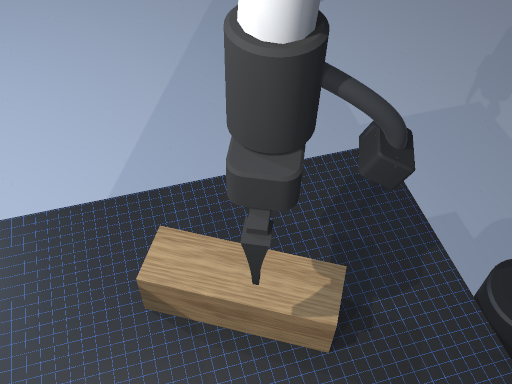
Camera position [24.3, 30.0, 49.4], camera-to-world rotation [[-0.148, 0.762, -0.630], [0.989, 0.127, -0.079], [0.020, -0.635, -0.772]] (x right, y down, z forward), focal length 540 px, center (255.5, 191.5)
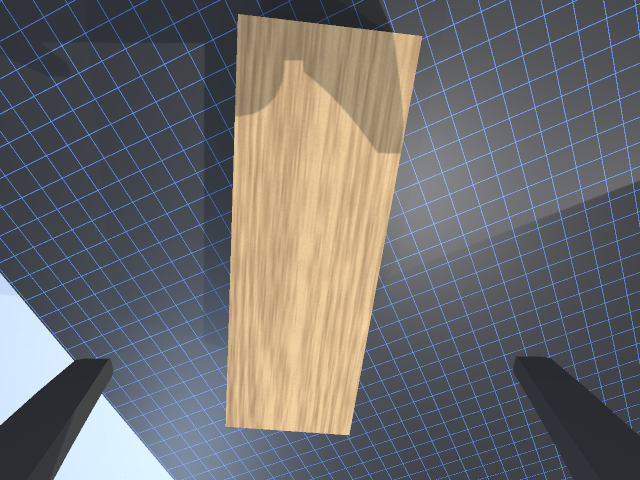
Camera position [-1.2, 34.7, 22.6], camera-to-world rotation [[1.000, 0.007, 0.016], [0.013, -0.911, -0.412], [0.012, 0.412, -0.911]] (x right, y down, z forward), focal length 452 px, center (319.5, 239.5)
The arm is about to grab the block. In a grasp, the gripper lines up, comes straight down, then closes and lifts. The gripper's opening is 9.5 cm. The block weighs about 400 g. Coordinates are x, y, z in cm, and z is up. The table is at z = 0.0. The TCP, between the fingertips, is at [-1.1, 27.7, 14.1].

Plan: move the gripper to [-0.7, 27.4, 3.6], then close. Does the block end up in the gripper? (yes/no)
yes
